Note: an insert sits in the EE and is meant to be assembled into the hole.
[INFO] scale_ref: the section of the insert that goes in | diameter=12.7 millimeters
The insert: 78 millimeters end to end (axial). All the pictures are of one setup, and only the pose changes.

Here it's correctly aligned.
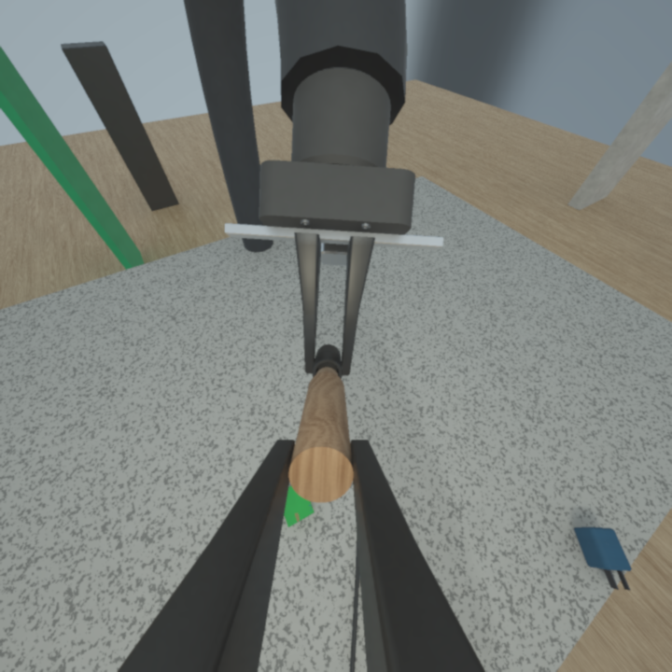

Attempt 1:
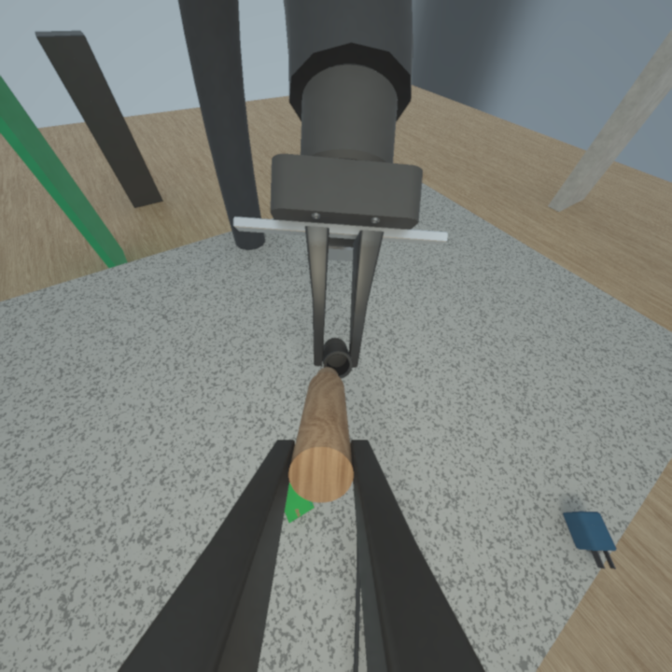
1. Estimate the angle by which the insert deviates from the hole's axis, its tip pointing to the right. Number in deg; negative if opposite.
+3
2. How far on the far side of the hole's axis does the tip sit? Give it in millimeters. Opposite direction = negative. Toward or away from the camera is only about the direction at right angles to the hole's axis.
+3
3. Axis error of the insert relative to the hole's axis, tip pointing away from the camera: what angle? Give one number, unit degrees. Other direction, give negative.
0
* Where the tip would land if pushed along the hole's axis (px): (326, 371)
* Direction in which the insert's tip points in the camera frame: [-0.01, -0.21, 0.98]

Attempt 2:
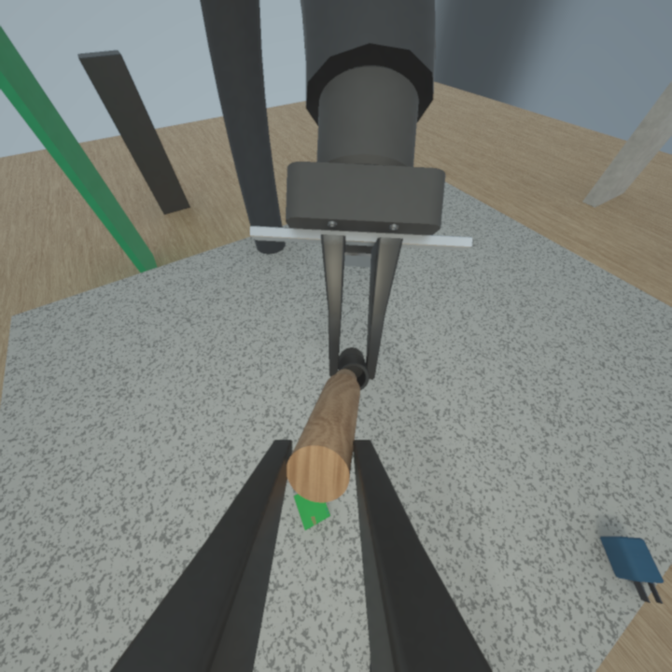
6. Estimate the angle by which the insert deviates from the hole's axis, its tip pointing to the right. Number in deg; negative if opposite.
+7
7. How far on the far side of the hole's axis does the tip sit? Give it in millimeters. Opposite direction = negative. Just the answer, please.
-1
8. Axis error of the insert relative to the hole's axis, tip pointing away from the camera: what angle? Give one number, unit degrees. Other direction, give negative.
+1
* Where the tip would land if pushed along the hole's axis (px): (345, 377)
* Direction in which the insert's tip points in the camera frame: [0.14, -0.19, 0.97]

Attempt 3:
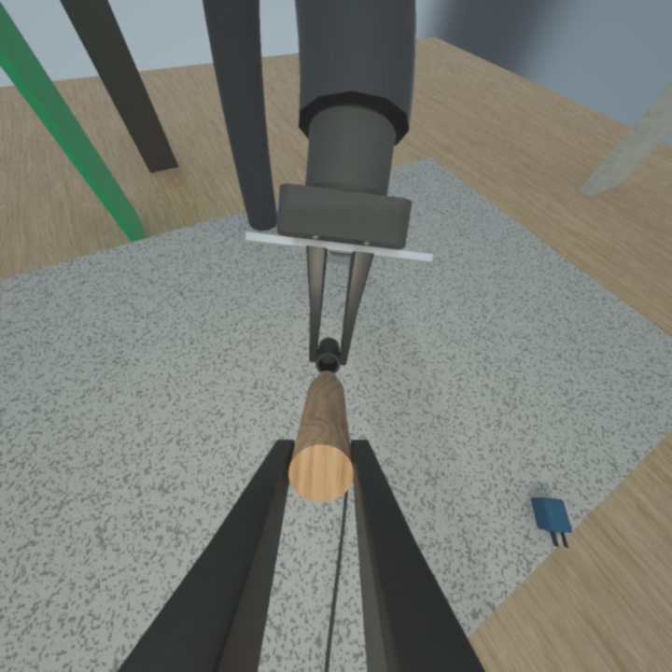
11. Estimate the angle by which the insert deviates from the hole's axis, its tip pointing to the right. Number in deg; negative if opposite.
0
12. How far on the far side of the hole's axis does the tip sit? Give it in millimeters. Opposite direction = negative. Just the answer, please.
-7
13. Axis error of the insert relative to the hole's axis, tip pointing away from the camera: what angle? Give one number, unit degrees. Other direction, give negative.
+7
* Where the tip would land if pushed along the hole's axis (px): (328, 355)
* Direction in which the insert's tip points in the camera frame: [-0.01, -0.18, 0.98]

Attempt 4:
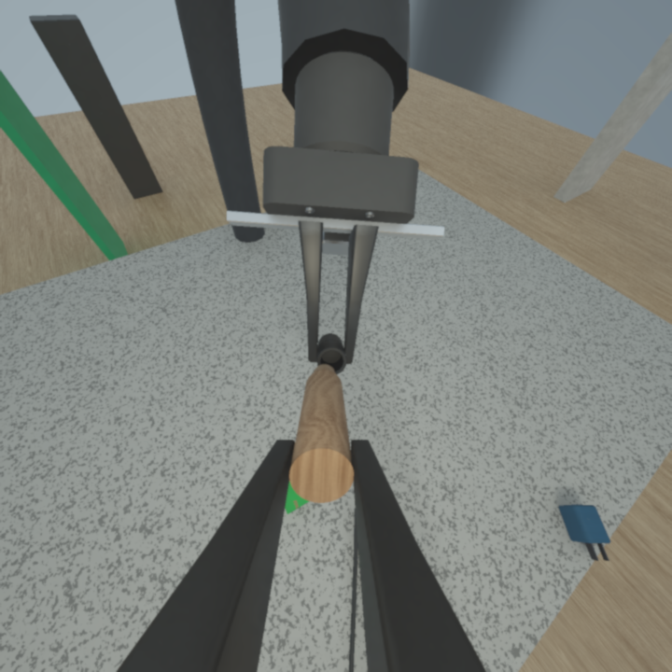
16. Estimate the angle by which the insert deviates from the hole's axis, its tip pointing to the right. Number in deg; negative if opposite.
+1
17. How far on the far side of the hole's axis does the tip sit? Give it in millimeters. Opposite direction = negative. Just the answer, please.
+4
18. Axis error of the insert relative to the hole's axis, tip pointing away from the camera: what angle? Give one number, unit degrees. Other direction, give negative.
0
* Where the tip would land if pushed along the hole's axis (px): (324, 368)
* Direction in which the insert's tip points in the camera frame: [-0.03, -0.24, 0.97]

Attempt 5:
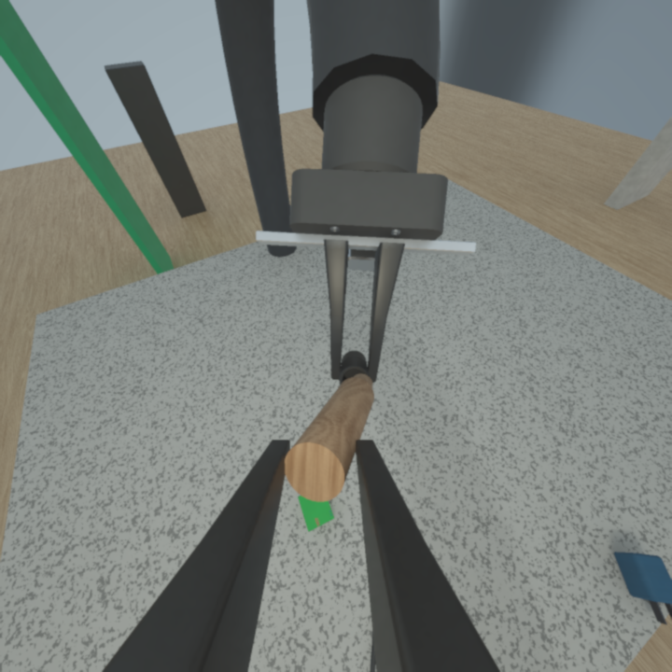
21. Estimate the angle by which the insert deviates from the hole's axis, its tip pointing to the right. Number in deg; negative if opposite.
+12
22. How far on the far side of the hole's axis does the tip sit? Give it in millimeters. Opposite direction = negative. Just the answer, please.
0
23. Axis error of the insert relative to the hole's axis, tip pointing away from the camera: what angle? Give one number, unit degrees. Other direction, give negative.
+3
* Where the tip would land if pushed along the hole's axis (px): (361, 380)
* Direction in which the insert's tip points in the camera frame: [0.27, -0.16, 0.95]

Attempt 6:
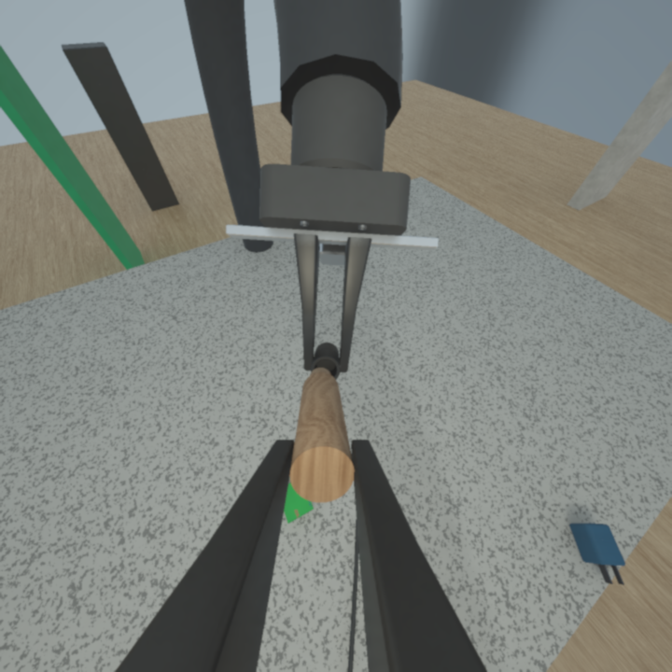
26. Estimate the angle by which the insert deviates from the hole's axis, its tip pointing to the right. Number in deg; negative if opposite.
-3
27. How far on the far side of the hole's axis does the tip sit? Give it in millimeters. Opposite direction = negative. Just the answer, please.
+1
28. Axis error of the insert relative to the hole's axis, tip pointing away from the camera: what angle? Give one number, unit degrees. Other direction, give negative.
0
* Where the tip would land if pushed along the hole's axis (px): (321, 371)
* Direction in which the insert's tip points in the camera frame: [-0.06, -0.21, 0.98]

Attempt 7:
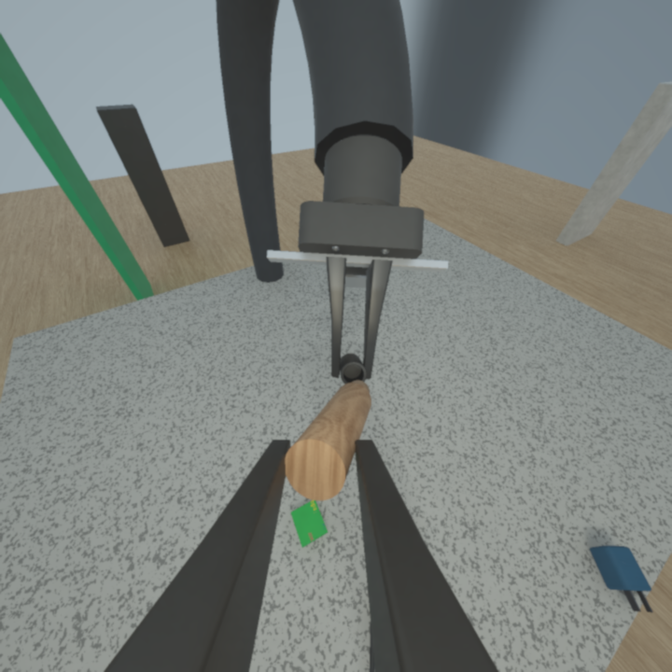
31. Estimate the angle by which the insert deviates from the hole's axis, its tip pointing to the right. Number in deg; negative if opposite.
+15
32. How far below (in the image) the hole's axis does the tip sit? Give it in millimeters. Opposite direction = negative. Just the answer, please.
+2
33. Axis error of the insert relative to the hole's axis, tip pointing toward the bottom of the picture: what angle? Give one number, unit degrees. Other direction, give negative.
0
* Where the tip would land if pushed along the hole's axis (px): (354, 377)
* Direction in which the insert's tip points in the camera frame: [0.25, -0.10, 0.96]
